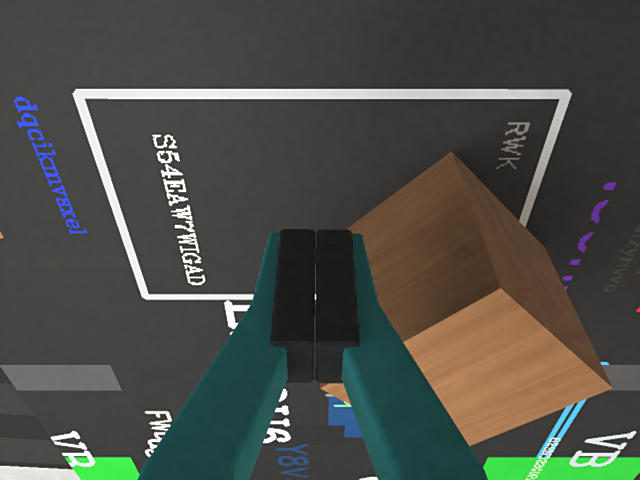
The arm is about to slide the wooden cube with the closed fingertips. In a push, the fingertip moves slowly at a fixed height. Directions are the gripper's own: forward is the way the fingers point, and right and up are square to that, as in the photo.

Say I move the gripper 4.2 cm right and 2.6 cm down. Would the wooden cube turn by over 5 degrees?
Yes.

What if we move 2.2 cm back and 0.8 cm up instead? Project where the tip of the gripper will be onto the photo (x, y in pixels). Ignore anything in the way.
(315, 298)

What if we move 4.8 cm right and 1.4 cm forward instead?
(503, 214)
